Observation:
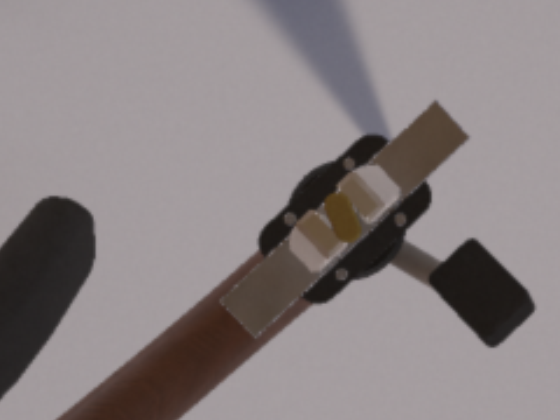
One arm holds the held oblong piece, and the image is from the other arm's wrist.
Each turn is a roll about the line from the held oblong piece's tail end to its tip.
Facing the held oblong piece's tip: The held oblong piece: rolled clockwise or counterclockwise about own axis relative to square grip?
Clockwise
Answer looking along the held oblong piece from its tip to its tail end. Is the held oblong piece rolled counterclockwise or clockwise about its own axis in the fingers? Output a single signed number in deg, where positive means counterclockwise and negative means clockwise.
-19
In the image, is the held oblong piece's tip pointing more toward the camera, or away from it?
Toward
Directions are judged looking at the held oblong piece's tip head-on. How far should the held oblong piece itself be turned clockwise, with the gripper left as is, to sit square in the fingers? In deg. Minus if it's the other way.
-19
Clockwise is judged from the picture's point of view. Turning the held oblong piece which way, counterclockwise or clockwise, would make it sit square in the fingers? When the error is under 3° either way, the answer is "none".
Counterclockwise
